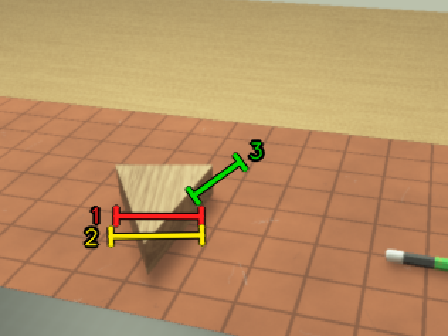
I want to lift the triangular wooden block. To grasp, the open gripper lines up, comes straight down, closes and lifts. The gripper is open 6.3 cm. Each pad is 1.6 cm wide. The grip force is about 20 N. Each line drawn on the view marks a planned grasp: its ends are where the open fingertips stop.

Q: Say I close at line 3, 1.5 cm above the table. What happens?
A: A finger hits the triangular wooden block on the way in.
